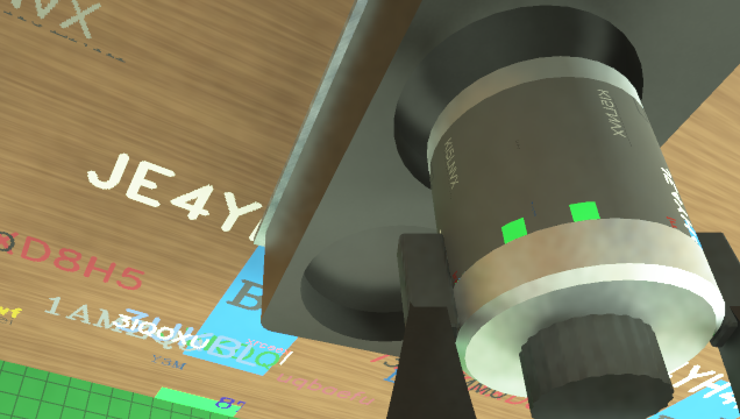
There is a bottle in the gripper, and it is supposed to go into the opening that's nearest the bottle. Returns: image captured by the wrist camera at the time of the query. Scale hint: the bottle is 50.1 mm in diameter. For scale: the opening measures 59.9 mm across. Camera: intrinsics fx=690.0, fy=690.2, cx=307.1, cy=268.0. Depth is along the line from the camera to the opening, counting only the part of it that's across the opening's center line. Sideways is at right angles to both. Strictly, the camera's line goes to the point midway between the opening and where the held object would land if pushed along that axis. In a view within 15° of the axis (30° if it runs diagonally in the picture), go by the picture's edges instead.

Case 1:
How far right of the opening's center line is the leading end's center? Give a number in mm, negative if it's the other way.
2.0
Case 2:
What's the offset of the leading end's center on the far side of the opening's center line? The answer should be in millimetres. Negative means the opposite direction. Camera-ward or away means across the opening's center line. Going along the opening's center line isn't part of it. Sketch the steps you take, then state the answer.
Leading end at (529, 136), opening at (514, 118)
Gap along the axis ≈ 5.3 mm
Pushed straight in, it lands at (525, 123)
Its miss has a component of 8.0 px away from the camera
Scale that way ≈ 3.07 px/mm
Offset = 8.0 / 3.07 = 2.6 mm
=> 2.6
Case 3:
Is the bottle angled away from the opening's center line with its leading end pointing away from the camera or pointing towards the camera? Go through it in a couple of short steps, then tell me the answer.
If it were straight, the bottle would be seen about 42° from end-on
It's seen about 46° from end-on
Its back end leans 46 - 42 = 4° away from the camera, so its leading end points towards the camera
=> towards
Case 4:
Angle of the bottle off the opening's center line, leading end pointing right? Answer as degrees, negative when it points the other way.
2
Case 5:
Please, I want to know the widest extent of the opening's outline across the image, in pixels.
258 px
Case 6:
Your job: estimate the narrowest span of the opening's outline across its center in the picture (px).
187 px
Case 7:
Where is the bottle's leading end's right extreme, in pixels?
(629, 104)
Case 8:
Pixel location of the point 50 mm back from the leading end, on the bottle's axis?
(575, 309)
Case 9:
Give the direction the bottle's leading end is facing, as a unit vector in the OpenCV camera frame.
[0.00, -0.81, 0.59]
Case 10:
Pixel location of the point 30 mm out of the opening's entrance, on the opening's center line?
(540, 203)
